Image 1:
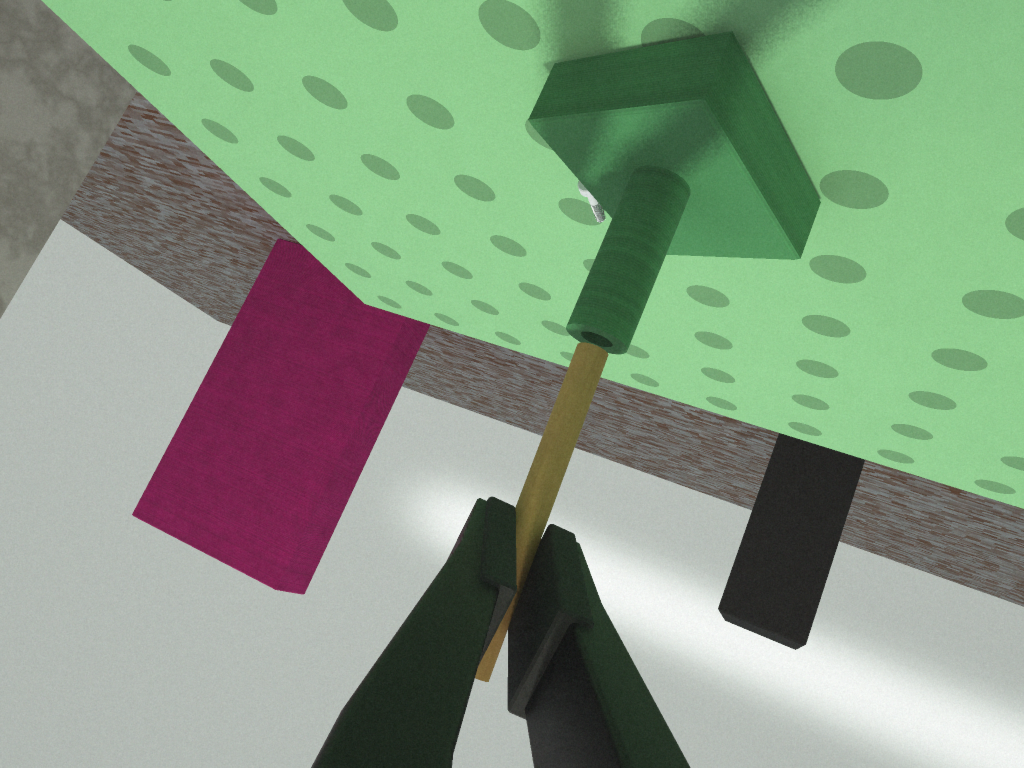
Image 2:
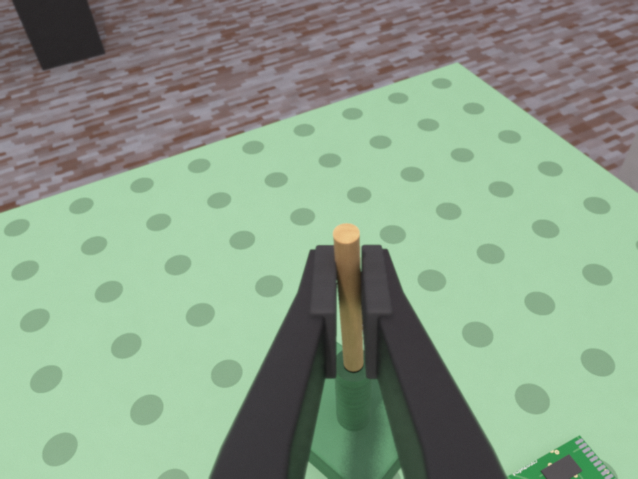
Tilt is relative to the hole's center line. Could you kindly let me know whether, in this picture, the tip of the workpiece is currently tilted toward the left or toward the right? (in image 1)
The tip is tilted toward the left.
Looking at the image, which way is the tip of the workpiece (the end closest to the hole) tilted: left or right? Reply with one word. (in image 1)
left
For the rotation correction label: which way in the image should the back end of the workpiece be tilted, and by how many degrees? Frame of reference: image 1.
Left, 2°
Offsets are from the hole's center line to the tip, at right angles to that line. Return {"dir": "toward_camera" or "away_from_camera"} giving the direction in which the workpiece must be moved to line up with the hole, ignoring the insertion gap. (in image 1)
{"dir": "away_from_camera"}
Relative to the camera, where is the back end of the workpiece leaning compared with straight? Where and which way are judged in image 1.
Toward the camera
